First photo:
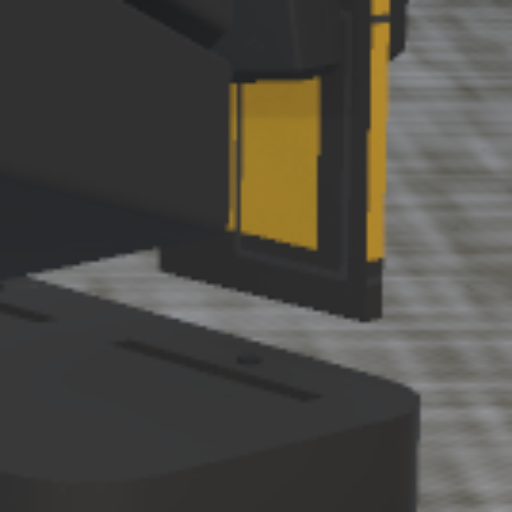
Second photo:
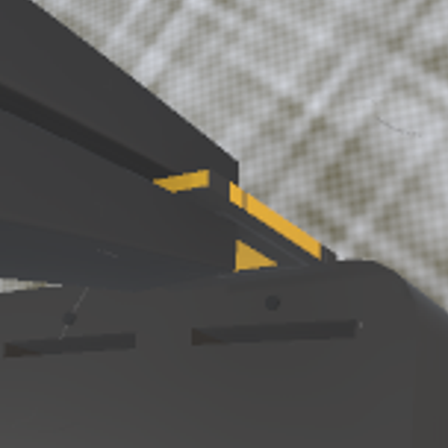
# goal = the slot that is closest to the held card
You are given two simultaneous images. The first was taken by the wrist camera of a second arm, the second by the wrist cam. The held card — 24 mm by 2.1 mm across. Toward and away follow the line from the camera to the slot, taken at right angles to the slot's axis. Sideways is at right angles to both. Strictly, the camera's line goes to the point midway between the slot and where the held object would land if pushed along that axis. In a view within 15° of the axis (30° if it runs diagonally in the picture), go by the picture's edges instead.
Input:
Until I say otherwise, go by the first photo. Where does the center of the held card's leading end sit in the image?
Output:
(268, 295)
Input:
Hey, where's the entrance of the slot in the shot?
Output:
(214, 369)
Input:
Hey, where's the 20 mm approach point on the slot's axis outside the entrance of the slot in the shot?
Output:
(216, 129)
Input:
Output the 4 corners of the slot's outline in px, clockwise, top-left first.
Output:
(108, 343), (129, 339), (325, 396), (304, 401)
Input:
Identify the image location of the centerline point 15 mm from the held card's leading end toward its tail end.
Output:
(270, 116)
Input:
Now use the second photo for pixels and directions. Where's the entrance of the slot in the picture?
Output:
(270, 332)
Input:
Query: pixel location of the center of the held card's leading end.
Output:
(252, 273)
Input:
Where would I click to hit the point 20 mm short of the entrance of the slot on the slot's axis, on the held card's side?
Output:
(192, 295)
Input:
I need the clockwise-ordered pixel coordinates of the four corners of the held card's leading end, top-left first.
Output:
(173, 277), (337, 255), (337, 270), (172, 292)
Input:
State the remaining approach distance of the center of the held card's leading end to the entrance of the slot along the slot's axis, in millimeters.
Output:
5.2 mm
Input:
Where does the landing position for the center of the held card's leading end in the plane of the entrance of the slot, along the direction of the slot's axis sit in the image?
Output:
(270, 284)
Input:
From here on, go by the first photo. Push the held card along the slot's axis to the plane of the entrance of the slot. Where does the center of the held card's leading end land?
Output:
(267, 355)
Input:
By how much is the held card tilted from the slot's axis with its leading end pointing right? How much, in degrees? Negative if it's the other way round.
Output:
0.0
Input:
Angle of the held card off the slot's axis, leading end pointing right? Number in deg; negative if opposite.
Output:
0.0
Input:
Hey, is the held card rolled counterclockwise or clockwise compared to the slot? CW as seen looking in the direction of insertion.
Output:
Counterclockwise
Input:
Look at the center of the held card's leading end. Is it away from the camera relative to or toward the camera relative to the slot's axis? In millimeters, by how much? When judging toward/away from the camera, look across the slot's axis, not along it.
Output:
Away, 5.0 mm
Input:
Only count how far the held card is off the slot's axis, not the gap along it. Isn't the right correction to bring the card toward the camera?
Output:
Yes
